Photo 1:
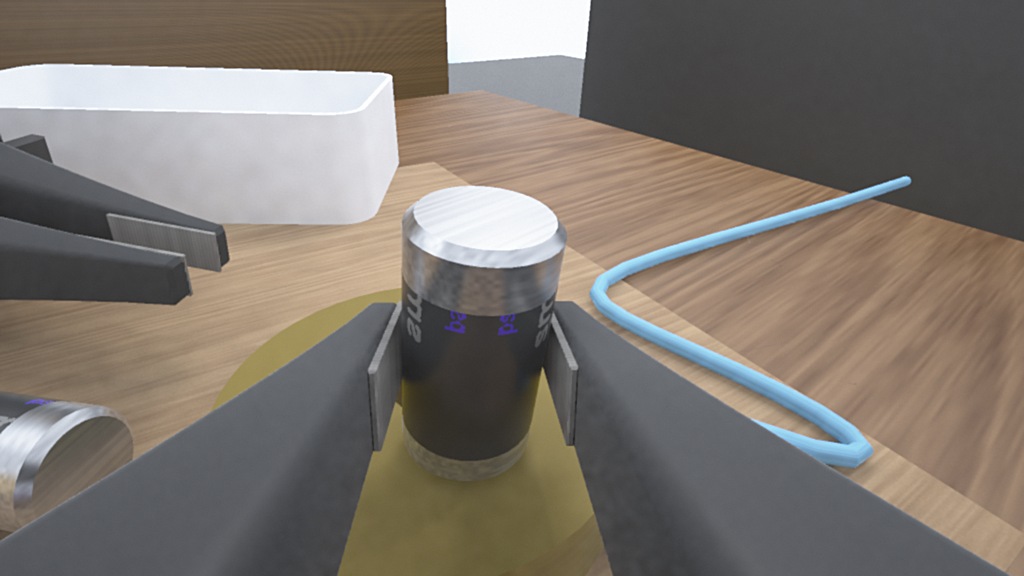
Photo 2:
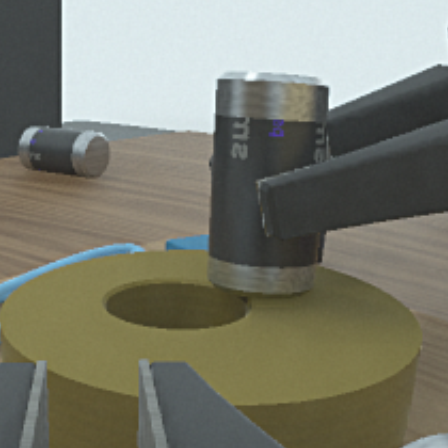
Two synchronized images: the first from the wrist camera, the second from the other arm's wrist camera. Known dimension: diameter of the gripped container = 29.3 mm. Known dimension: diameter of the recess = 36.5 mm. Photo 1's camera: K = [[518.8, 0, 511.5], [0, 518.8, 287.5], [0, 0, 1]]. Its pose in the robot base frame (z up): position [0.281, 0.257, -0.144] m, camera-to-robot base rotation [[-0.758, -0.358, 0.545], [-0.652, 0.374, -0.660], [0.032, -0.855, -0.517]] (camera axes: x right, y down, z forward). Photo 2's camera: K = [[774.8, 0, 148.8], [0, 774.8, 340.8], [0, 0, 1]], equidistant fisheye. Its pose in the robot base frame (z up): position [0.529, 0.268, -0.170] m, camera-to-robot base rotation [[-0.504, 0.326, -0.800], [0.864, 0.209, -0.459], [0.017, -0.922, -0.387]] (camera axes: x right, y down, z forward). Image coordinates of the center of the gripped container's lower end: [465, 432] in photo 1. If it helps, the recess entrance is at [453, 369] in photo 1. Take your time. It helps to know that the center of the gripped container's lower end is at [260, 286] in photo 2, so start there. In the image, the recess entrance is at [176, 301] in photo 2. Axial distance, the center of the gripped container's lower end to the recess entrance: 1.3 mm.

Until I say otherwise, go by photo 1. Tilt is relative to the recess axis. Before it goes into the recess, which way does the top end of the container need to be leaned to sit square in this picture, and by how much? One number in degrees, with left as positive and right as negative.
4°
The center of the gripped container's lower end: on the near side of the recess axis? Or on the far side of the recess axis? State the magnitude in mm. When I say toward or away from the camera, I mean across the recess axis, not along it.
near side, 24.5 mm
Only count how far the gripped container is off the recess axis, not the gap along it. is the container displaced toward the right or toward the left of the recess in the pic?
toward the right
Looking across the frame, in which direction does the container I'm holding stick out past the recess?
To the right.
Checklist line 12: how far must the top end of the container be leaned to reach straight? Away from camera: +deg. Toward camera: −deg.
2°
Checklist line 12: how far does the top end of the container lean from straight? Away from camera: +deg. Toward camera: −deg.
-2°
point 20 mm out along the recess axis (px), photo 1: [451, 309]
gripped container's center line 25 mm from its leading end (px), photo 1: [473, 351]
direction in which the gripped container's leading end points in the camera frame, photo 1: [-0.11, 0.83, 0.54]
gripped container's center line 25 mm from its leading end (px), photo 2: [266, 194]
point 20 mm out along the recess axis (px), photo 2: [179, 225]
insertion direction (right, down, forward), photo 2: [-0.02, 0.92, 0.39]
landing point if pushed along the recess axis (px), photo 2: [259, 291]
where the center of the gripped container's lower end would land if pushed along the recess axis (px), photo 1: [465, 436]
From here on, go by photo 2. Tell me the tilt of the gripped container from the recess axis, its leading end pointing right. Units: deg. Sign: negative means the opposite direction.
-1
